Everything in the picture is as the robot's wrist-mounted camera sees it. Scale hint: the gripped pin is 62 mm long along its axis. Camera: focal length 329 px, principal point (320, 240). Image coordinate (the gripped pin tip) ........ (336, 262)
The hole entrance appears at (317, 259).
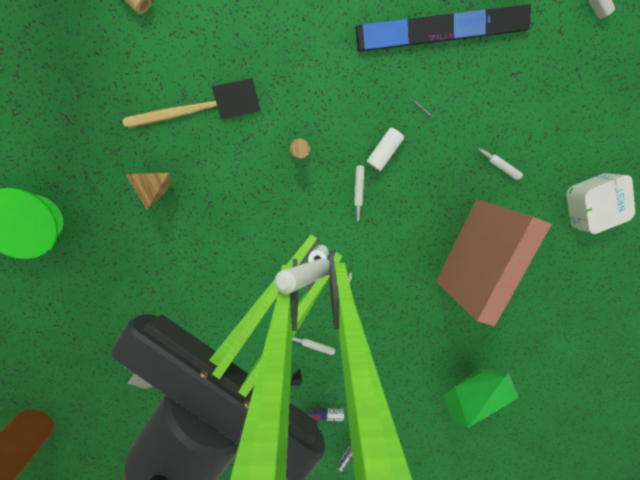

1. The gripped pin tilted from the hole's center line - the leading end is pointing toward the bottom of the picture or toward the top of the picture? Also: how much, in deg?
4 deg down

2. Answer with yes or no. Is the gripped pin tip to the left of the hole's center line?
No

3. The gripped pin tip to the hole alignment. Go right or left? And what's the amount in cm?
1.2 cm left

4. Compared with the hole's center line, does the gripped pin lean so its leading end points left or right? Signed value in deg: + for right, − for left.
16

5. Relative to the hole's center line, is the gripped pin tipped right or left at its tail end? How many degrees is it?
16 deg left

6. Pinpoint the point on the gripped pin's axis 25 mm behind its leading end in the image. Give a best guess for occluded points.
(319, 268)

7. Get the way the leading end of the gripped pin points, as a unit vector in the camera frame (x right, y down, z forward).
[0.37, -0.06, 0.93]

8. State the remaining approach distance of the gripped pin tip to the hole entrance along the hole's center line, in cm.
Hard to tell when looking along the axis: probably 0.6 to 2.7 cm. A side view would help.

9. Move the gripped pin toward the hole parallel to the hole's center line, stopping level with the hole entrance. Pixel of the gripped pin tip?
(338, 256)
